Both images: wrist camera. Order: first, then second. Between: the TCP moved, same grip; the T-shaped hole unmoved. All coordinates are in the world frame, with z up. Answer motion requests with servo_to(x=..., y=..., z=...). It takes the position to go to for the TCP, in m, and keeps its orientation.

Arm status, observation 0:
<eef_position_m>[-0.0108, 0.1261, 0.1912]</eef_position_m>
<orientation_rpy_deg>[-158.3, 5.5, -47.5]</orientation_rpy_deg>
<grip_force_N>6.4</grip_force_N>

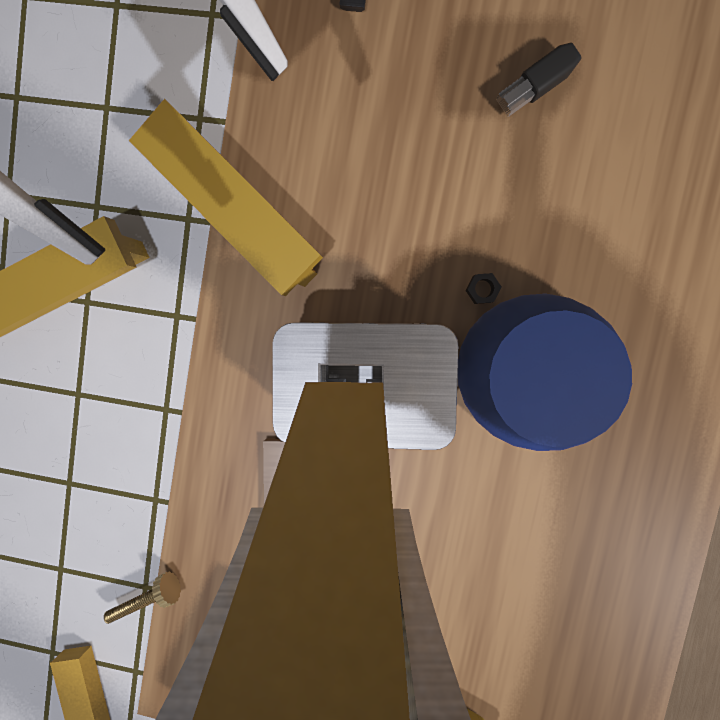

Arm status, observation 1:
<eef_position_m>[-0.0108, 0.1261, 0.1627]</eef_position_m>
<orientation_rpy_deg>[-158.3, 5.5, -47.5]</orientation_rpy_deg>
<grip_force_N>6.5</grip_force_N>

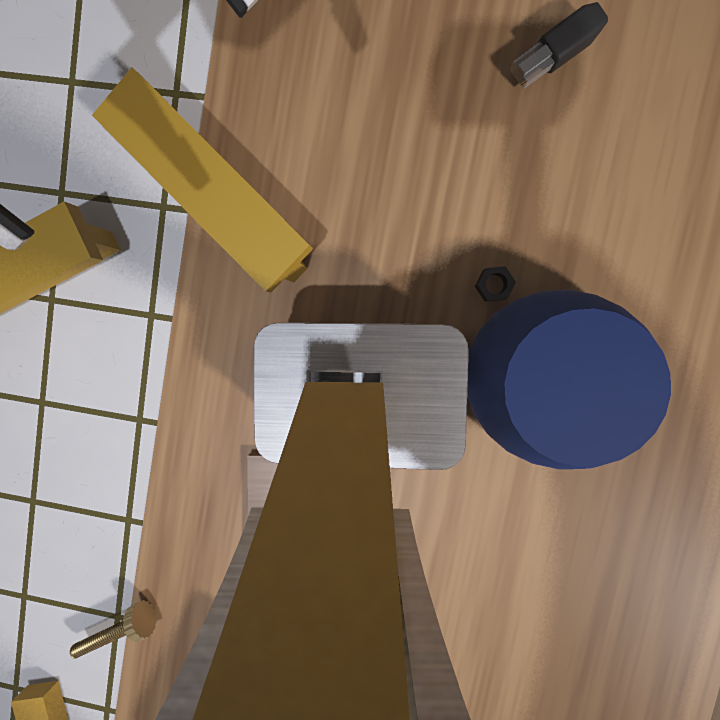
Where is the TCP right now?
[-0.0108, 0.1261, 0.1627]
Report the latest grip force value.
6.5 N
